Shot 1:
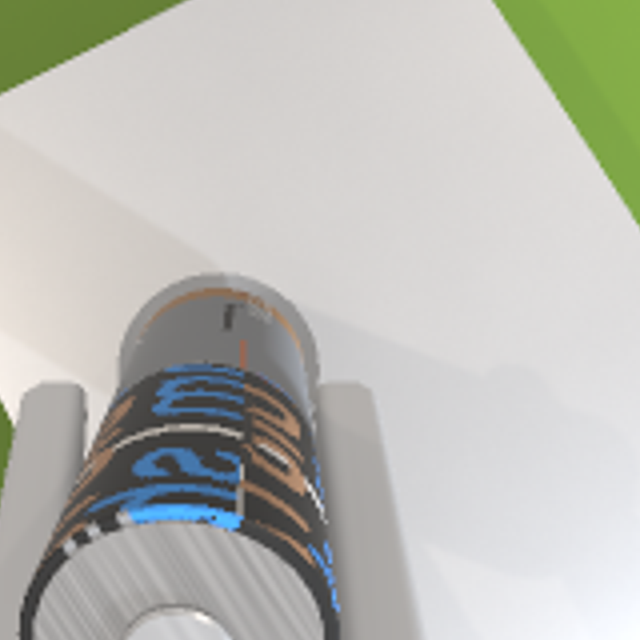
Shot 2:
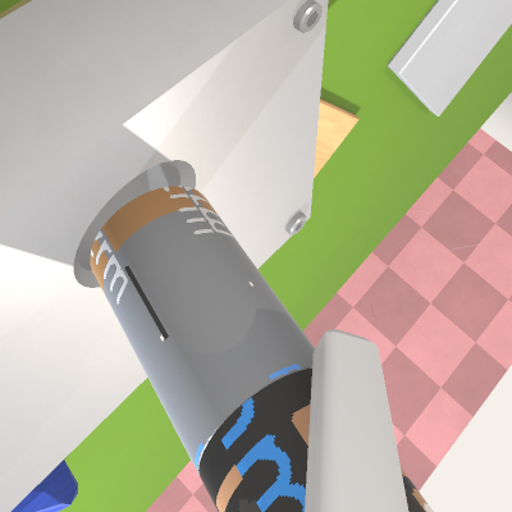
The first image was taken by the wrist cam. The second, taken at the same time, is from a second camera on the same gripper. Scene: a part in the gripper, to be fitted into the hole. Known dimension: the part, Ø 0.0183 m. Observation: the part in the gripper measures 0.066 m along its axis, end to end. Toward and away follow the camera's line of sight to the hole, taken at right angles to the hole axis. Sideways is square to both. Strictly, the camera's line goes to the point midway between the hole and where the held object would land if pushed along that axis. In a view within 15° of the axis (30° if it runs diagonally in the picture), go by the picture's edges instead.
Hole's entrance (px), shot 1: (218, 370)
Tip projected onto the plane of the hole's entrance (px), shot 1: (218, 369)
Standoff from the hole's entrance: 2.7 mm
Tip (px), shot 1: (218, 368)
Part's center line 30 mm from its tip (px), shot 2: (259, 408)
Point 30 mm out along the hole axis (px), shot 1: (217, 354)
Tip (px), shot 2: (151, 235)

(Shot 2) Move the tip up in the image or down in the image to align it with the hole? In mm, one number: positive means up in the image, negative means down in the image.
-0.1
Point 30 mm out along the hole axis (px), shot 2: (293, 368)

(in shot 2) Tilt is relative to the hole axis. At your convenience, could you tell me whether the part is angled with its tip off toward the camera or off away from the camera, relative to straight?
Away

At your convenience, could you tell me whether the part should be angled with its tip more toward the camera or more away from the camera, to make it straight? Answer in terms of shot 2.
Toward
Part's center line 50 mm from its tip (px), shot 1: (192, 549)
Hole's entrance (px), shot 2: (138, 224)
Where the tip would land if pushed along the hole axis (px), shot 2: (139, 223)

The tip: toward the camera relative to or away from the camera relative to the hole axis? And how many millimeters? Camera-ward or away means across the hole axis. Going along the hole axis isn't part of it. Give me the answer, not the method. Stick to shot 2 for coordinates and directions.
Away, 0.1 mm
